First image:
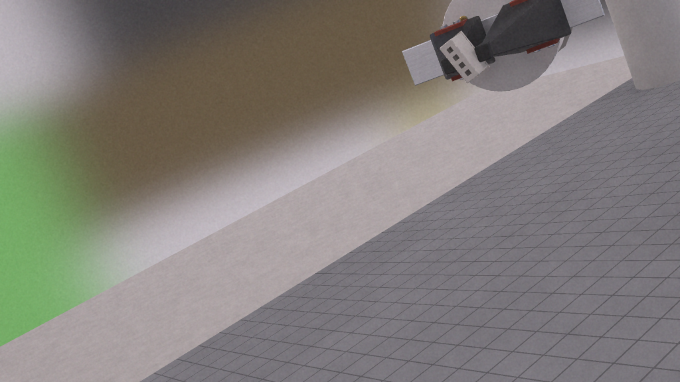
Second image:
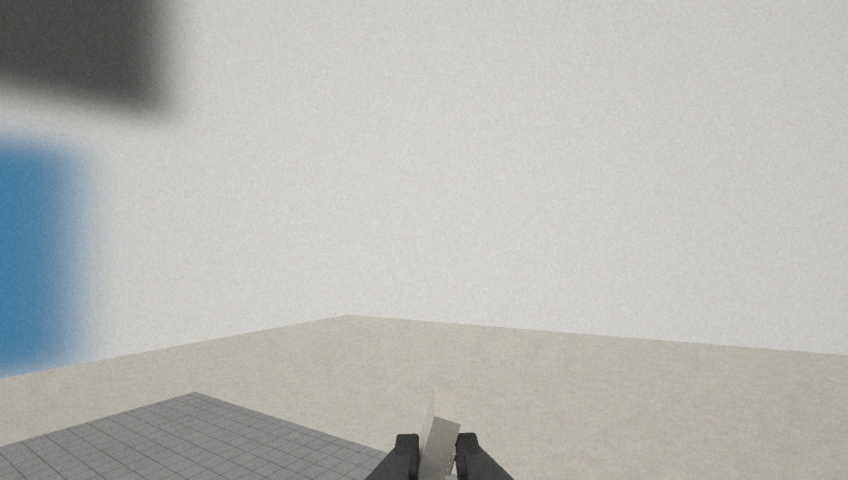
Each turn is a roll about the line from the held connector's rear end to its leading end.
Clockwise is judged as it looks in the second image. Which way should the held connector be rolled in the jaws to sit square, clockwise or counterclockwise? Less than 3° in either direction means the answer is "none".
counterclockwise
